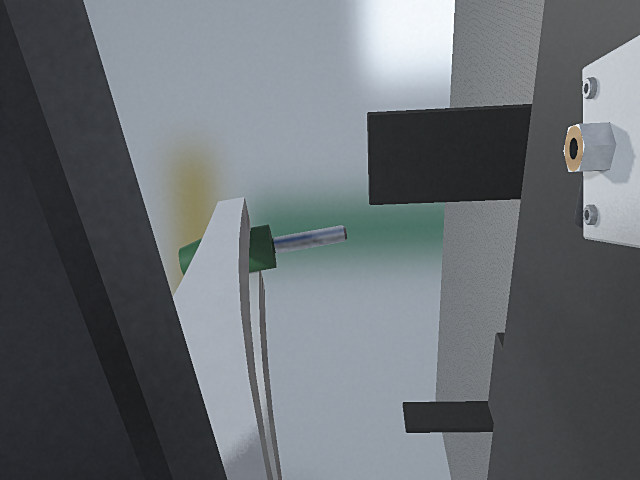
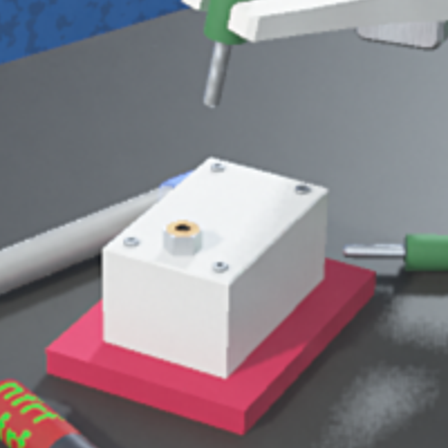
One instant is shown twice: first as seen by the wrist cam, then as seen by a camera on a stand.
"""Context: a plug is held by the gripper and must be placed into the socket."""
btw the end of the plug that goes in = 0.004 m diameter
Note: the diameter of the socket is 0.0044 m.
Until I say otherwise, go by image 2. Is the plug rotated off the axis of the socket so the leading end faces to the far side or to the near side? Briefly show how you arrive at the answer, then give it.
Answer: If it were straight, the plug would be seen about 64° from end-on
It's seen about 66° from end-on
Its back end leans 66 - 64 = 2° to the far side, so its leading end points to the near side
Final answer: near side
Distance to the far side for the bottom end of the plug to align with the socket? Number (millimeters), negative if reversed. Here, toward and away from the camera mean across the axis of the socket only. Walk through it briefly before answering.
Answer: Image 2: leading end at (211, 104), socket at (182, 228)
Image 1: leading end at (346, 232), socket at (573, 148)
Let g be the gap along the axis, d the offset away from image 2's camera, and s the offset to the right in image 2
s ≈ 6.4 mm
In image 2 it looks 29.6 mm out along the axis: 0.87 g + 0.49 d = 29.6
In image 1 it looks 49.1 mm out along the axis: 0.93 g - 0.31 d - 0.19 s = 49.1
Solving: g = 46.6 mm, d = -22.4 mm
Final answer: 22.4
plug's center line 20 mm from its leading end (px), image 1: (264, 247)
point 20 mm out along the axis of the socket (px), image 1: (472, 153)
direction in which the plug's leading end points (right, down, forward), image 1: [0.98, -0.18, 0.02]
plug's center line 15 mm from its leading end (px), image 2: (223, 47)
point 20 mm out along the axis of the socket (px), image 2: (184, 159)
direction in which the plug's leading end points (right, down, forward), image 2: [-0.18, 0.82, 0.54]
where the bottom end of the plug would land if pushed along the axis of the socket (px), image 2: (207, 272)
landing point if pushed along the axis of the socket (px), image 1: (544, 225)
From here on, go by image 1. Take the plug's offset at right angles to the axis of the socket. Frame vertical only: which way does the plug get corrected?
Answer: Toward the top
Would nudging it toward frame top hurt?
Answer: No
